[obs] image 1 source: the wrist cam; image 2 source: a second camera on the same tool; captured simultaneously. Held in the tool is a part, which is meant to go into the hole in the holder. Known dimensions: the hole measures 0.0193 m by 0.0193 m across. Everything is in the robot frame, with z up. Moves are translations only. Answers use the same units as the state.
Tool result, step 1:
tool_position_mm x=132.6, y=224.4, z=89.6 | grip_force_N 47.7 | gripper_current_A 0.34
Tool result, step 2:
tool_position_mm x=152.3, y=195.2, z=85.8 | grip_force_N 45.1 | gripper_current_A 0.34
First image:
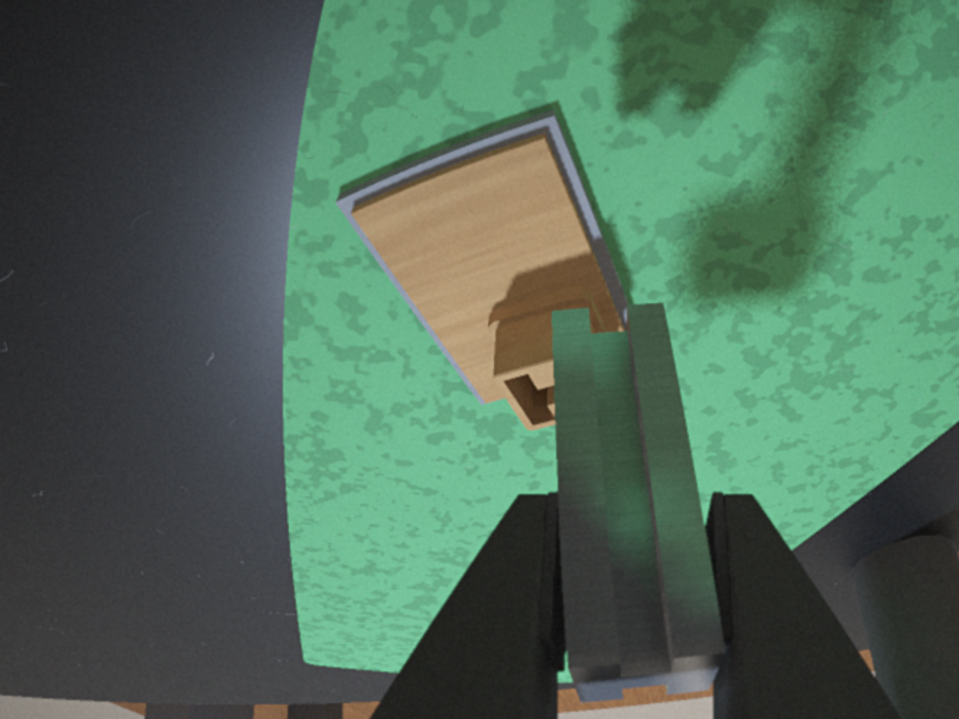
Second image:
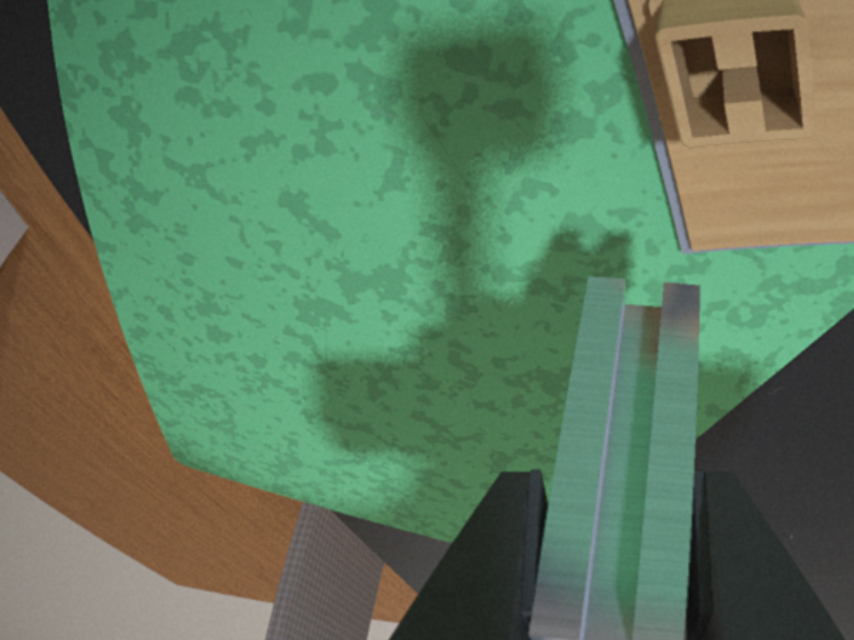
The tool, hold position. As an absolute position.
x=152.3, y=195.2, z=85.8
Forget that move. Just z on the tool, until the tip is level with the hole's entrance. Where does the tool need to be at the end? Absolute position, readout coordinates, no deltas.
x=152.3, y=195.2, z=64.6
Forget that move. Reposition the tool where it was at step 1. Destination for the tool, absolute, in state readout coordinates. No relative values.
x=132.6, y=224.4, z=89.6
